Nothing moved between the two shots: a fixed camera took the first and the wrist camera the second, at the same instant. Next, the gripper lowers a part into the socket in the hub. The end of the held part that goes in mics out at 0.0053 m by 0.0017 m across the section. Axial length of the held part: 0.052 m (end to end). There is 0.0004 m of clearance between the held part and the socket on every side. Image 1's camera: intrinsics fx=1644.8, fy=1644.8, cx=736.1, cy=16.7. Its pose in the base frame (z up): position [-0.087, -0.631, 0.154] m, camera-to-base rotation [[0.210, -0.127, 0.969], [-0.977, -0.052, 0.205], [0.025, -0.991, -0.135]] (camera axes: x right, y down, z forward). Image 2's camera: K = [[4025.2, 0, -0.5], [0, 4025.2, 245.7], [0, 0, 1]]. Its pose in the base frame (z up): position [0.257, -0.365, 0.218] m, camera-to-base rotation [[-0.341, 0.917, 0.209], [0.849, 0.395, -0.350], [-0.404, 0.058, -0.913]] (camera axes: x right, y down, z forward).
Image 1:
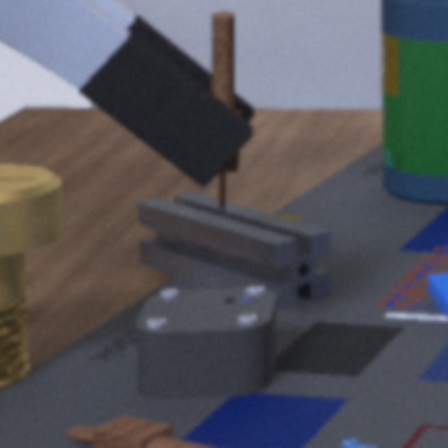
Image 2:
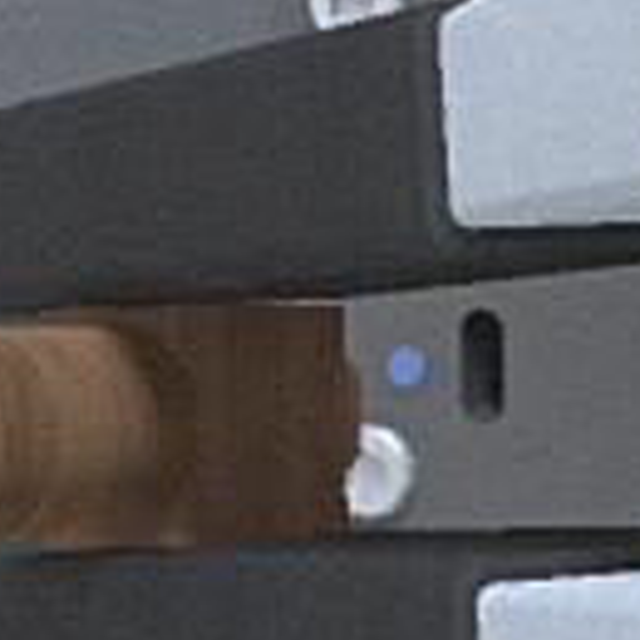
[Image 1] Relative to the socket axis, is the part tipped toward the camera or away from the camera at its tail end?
Toward

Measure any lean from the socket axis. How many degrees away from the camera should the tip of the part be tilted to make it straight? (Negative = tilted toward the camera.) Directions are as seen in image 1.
-4.4°
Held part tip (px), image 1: (223, 207)
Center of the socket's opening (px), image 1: (230, 300)
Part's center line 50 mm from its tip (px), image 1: (223, 21)
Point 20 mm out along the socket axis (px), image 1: (228, 227)
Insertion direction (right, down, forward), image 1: [-0.02, 0.99, 0.13]
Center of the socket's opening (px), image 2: (482, 366)
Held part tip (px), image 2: (348, 413)
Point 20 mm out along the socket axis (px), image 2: (357, 402)
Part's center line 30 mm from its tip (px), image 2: (80, 430)
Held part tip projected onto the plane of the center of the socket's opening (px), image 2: (508, 366)
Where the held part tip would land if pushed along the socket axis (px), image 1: (224, 300)

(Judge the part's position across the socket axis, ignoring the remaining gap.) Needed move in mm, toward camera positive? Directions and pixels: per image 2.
-1.3 mm
